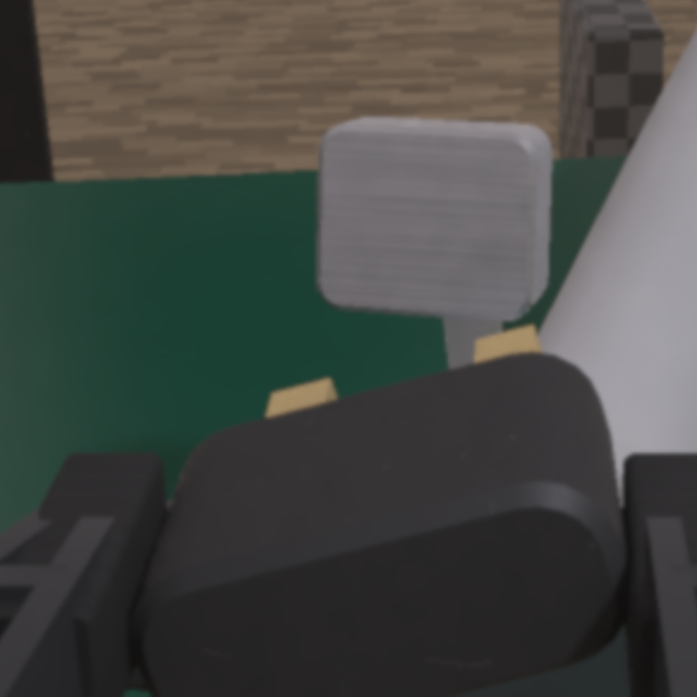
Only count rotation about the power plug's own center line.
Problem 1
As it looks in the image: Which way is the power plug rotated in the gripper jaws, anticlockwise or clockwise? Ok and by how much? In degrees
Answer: 15 degrees anticlockwise
